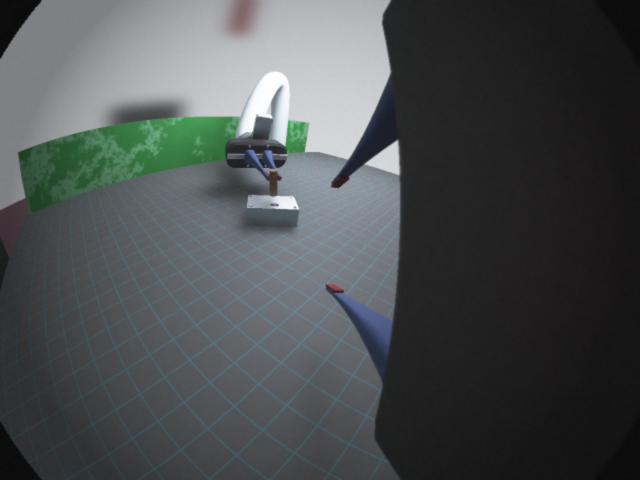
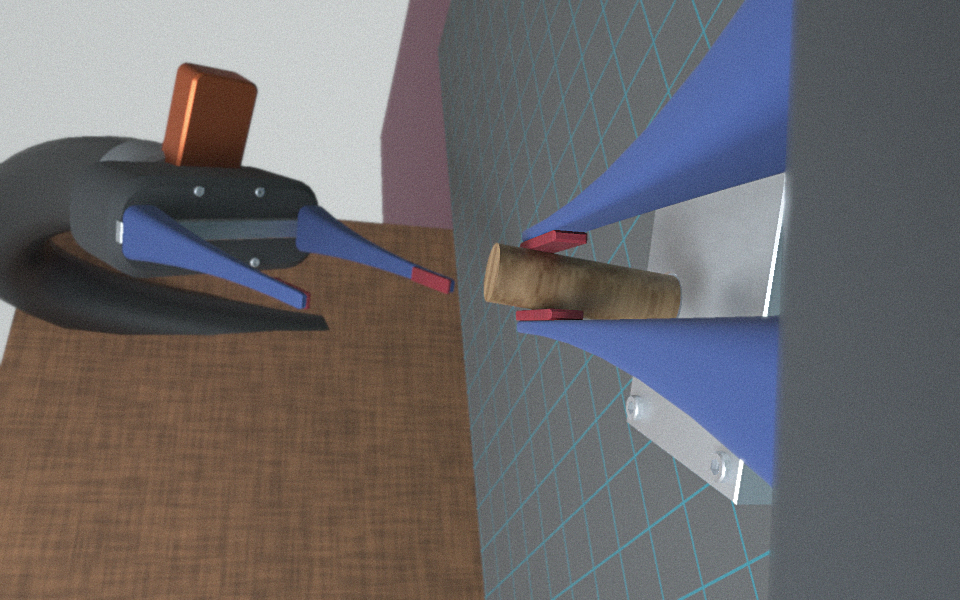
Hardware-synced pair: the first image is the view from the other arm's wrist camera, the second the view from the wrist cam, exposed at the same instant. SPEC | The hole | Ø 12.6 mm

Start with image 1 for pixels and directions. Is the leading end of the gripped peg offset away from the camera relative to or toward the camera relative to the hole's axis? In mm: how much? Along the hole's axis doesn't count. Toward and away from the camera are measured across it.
16 mm away
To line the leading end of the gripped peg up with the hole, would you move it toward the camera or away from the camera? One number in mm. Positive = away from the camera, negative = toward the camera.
-16
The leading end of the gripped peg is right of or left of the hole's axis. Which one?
Left
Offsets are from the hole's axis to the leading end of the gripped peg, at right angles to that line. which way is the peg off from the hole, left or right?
left
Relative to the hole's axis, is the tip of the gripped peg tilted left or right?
Right
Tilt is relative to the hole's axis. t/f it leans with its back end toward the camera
true
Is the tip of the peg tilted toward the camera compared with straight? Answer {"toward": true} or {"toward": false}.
{"toward": false}
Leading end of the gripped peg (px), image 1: (273, 195)
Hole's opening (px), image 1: (274, 204)
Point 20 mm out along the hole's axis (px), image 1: (275, 191)
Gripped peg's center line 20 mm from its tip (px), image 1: (273, 182)
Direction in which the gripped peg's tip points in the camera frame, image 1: [-0.09, 0.82, 0.57]
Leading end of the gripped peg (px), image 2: (667, 303)
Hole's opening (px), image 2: (667, 300)
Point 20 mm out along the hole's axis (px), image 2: (587, 294)
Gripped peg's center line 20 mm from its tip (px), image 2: (577, 287)
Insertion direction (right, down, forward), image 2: [0.96, 0.06, 0.26]
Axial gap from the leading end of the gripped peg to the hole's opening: 9 mm
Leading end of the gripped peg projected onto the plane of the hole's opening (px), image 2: (704, 306)
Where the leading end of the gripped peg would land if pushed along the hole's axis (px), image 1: (272, 200)
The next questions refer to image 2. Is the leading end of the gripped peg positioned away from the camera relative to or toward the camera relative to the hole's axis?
Toward
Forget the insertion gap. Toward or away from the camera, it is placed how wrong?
Too much toward the camera
